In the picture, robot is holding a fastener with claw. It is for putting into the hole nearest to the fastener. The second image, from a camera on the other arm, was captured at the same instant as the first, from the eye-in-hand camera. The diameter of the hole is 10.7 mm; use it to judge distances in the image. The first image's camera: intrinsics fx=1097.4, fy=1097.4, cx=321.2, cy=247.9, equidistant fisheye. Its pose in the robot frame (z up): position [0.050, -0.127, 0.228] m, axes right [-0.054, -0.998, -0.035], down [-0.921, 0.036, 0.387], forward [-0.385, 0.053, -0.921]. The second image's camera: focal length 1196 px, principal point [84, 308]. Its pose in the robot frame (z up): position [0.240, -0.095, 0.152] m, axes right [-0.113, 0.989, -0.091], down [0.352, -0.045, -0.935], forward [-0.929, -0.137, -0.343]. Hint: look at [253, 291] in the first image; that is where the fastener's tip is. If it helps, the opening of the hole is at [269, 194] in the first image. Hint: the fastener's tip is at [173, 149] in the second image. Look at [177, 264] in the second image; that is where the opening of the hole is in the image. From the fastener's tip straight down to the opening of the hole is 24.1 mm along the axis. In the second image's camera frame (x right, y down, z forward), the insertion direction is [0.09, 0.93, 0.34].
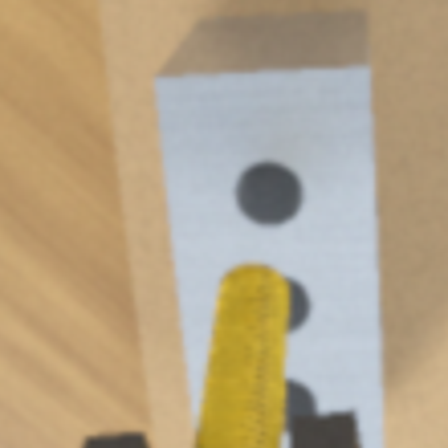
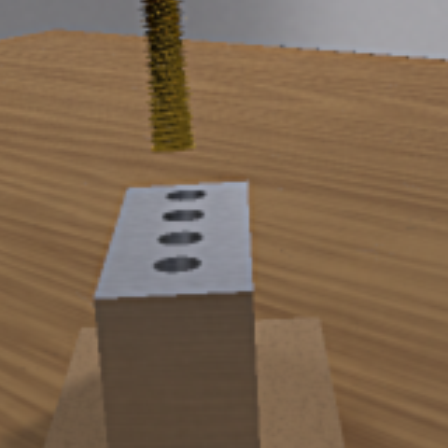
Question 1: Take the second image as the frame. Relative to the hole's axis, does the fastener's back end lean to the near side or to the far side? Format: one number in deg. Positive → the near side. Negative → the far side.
-7
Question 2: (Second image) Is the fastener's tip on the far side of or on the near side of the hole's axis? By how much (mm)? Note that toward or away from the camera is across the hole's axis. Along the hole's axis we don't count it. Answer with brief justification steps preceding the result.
The second image: tip at [173, 149], hole at [177, 264]
The first image: tip at [253, 291], hole at [269, 194]
Let g be the gap along the axis, d the offset away from the second image's camera, and s the offset to the right in the second image
s ≈ 0.9 mm
In the second image it looks 24.5 mm out along the axis: 0.95 g + 0.31 d = 24.5
In the first image it looks 13.3 mm out along the axis: 0.35 g + 0.88 d + 0.32 s = 13.3
Solving: g = 24.1 mm, d = 5.2 mm
Final answer: 5.2 mm to the far side
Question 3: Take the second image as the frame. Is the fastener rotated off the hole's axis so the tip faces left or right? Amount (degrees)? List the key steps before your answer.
Tip at [173, 149]
20 mm back along its center line: [165, 55]
If it were straight, that would be at [167, 56]
The difference has a component of 1.7 px left
At about 4.78 px/mm, that's 1.7 / 4.78 = 0.4 mm
Its back end leans asin(0.4 / 20) = 1° that way, so its tip points right
Final answer: 1° right
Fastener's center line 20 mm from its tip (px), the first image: [244, 379]
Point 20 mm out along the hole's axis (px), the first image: [257, 244]
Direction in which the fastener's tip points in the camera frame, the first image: [0.00, -0.50, 0.87]
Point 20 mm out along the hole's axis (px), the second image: [171, 174]
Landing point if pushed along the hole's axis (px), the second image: [180, 256]
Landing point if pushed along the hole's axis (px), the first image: [267, 226]
